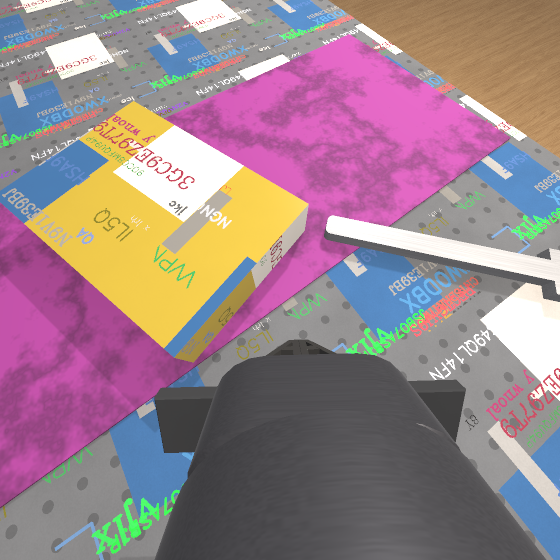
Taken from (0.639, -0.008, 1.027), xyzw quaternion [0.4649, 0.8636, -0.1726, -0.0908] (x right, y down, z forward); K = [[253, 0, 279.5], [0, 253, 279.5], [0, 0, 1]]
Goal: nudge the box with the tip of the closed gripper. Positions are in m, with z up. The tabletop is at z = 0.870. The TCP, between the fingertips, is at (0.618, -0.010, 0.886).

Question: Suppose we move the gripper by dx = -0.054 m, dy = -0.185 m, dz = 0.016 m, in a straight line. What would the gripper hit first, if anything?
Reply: The box

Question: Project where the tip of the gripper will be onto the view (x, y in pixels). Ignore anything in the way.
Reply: (118, 132)

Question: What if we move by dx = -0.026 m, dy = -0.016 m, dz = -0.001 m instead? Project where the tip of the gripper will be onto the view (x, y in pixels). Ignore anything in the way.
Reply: (298, 295)

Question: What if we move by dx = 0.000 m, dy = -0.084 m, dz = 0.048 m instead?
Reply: (141, 223)

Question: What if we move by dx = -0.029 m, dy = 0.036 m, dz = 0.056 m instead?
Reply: (443, 311)
